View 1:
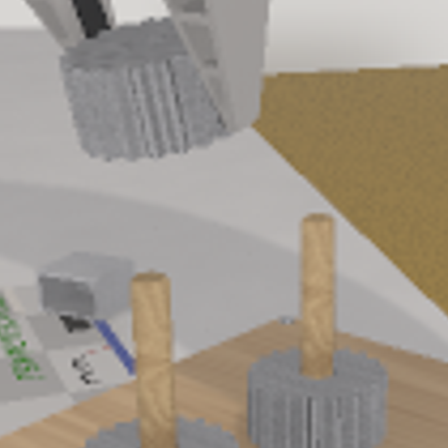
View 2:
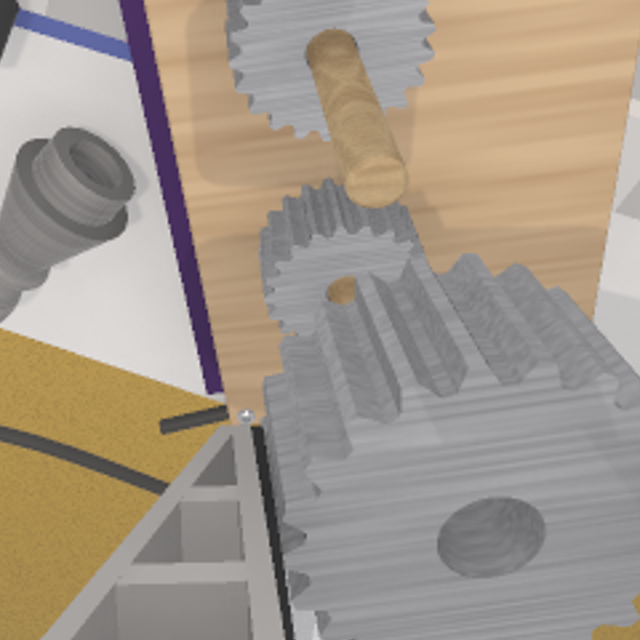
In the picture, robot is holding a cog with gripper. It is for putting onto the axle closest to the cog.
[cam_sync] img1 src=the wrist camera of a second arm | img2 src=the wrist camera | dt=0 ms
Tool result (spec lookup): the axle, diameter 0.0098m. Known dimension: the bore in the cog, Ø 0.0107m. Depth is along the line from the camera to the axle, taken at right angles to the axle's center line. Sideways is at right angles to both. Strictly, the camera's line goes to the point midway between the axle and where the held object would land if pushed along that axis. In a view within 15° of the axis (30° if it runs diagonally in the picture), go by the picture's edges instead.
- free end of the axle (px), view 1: [149, 277]
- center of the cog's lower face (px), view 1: [168, 126]
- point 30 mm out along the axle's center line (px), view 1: [142, 153]
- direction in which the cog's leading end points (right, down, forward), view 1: [0.17, 0.83, 0.54]
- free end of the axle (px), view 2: [378, 186]
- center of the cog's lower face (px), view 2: [430, 404]
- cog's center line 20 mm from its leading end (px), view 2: [490, 536]
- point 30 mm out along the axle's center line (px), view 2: [427, 328]
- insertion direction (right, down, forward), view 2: [-0.02, -0.56, 0.83]
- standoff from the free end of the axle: 35.0 mm
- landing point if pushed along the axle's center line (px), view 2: [374, 227]
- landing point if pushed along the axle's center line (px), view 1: [174, 269]
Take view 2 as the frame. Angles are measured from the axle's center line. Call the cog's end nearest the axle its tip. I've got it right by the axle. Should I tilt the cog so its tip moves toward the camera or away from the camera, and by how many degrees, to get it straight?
Tip toward the camera, 11°
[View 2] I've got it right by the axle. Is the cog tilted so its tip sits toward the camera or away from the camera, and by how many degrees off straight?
Tip away from the camera, 11°
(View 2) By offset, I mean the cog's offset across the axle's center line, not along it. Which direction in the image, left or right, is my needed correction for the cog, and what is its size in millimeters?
Right, 2.6 mm
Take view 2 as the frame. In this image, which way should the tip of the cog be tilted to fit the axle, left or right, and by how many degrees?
Right, 5 degrees
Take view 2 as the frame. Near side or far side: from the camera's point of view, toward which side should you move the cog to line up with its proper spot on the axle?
Near side
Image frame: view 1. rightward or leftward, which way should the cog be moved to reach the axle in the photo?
leftward
